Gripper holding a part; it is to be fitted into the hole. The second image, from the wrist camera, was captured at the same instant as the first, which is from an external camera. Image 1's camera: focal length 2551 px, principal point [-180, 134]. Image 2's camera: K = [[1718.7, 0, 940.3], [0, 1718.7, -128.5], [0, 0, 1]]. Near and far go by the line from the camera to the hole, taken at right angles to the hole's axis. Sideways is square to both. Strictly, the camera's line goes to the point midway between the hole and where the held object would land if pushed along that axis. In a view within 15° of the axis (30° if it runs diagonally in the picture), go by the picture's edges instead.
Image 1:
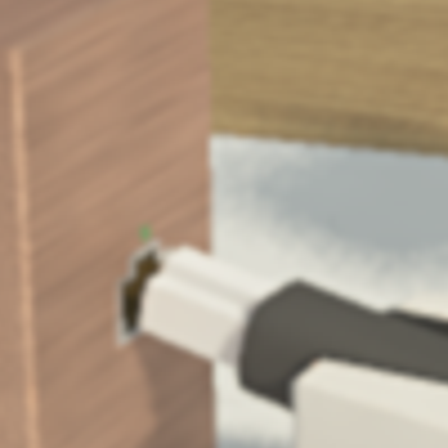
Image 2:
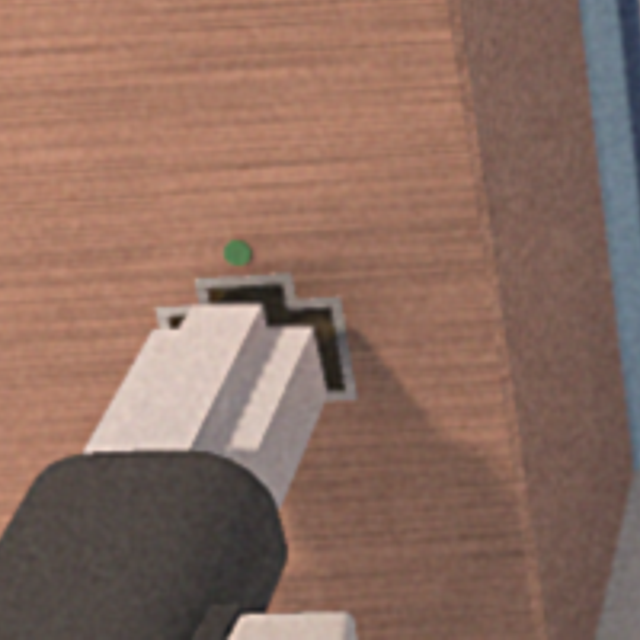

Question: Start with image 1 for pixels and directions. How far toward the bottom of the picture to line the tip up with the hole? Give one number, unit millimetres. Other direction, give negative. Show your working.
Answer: Tip at [166, 290], hole at [145, 295]
Gap along the axis ≈ 2.9 mm
Pushed straight in, it lands at [146, 286]
Its miss has a component of 8.9 px toward the top of the picture
Scale that way ≈ 7.76 px/mm
Offset = 8.9 / 7.76 = 1.1 mm
Answer: 1.1

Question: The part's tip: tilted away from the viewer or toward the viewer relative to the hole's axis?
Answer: toward

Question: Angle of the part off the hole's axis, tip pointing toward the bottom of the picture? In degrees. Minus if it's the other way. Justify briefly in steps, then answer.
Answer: Tip at [166, 290]
20 mm back along its center line: [303, 347]
If it were straight, that would be at [307, 319]
The difference has a component of 29.0 px toward the bottom of the picture
At about 8.08 px/mm, that's 29.0 / 8.08 = 3.6 mm
Its tail end leans asin(3.6 / 20) = 10° that way, so its tip points toward the top of the picture
Answer: -10
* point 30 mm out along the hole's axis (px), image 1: [360, 339]
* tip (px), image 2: [242, 360]
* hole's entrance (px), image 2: [257, 353]
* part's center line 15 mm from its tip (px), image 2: [163, 520]
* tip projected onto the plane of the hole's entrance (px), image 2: [256, 339]

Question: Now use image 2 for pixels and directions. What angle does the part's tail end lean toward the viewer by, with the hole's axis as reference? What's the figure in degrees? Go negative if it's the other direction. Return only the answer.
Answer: -9

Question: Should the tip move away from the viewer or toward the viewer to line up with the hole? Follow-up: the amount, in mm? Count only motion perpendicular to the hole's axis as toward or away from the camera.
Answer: 1.0 mm away

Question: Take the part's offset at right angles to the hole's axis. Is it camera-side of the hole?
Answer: Yes.

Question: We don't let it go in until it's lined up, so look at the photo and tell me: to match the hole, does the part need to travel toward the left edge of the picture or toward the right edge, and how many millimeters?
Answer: Toward the right edge, 0.7 mm

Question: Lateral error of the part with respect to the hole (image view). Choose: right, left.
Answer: Left
